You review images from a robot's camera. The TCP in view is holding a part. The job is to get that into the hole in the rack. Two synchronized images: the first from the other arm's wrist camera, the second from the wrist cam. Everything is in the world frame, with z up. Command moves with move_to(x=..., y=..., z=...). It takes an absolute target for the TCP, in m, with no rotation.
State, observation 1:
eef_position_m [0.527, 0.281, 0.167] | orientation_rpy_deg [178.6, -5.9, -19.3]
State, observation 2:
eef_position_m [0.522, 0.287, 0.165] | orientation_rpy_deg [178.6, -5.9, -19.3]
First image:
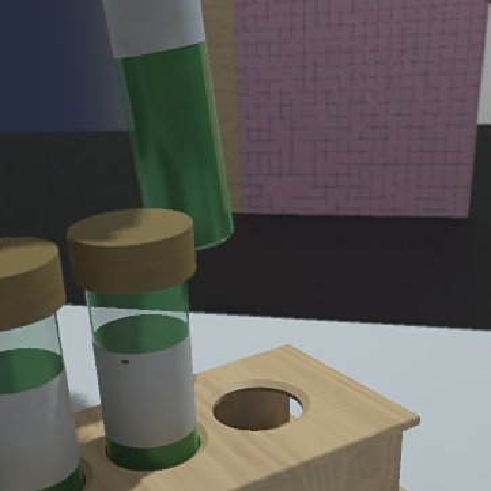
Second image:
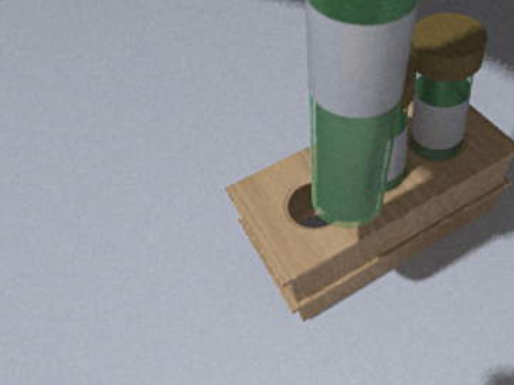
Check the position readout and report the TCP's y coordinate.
0.287 m

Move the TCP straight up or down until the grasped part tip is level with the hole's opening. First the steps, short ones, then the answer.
Now at [0.522, 0.287, 0.165]
Move by [0.000, 0.000, -0.037]
x: 0.522 + 0.000 = 0.522
y: 0.287 + 0.000 = 0.287
z: 0.165 - 0.037 = 0.128
Final answer: move_to(x=0.522, y=0.287, z=0.128)

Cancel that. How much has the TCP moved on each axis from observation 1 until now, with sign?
[-0.005, 0.006, -0.002]

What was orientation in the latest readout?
[178.6, -5.9, -19.3]
